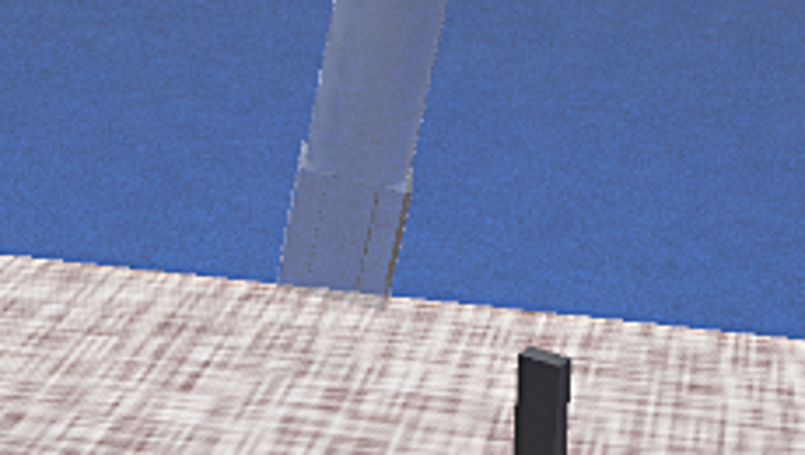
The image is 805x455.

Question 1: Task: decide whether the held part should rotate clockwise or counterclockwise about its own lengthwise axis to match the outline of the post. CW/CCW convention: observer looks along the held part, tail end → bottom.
clockwise

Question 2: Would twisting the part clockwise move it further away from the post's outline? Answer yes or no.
No

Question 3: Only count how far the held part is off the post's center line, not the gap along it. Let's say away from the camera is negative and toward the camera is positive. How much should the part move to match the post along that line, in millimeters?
+17.8 mm

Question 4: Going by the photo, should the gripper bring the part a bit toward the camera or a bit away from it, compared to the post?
A bit toward the camera, 17.8 mm.

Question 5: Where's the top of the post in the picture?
[545, 355]

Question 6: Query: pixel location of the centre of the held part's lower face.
[332, 283]

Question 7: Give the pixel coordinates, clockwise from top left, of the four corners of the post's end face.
[517, 353], [530, 345], [572, 357], [559, 366]

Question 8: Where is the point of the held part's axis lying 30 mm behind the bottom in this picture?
[377, 69]

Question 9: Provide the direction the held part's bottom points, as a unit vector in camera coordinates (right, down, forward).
[-0.28, 0.86, 0.44]

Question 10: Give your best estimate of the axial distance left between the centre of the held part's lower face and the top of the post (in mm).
1.4 mm

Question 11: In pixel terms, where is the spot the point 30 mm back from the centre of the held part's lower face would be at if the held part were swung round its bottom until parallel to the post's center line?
[332, 62]

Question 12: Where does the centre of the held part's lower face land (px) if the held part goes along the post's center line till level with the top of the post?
[332, 293]

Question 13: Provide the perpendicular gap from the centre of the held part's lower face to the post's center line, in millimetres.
33.0 mm
